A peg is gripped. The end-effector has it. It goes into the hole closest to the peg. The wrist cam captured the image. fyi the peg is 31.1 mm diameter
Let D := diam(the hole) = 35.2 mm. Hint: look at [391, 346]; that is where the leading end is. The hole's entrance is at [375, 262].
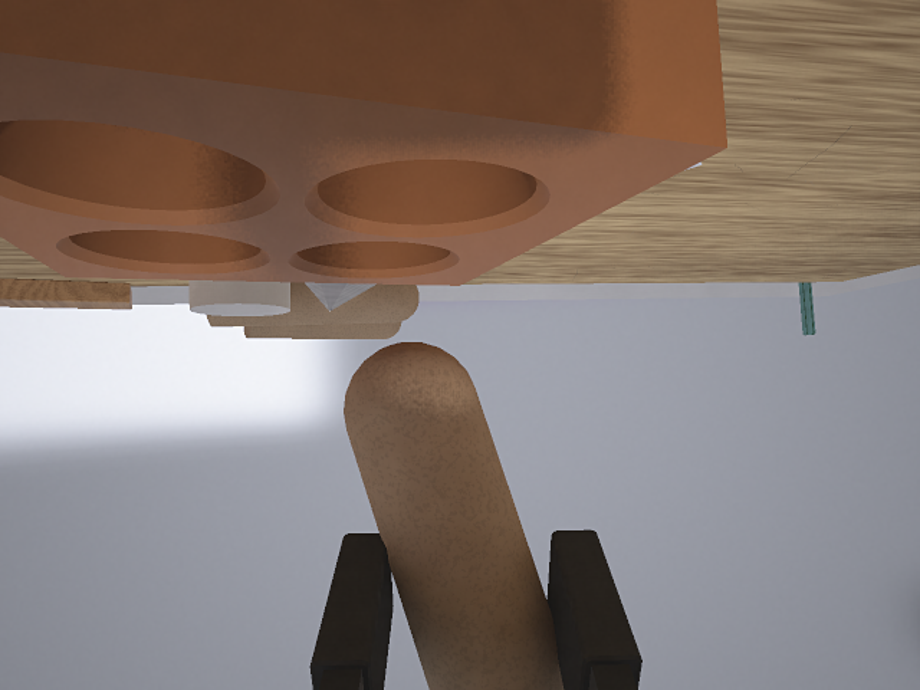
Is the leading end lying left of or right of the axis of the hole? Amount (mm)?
right, 3 mm
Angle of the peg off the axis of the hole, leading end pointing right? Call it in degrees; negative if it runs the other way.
-16.0
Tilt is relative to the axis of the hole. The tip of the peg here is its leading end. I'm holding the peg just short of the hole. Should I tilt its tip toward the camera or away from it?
Toward the camera.
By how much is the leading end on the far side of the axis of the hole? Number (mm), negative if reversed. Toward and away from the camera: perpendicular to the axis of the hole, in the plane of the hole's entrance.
2
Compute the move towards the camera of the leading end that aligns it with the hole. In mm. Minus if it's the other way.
2
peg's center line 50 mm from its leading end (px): [459, 553]
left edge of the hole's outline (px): [298, 263]
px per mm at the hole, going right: 4.3
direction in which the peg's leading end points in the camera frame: [-0.32, -0.95, 0.07]
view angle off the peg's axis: 83.9 degrees
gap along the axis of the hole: 20 mm
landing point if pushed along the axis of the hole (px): [388, 264]
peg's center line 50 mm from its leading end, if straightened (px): [398, 564]
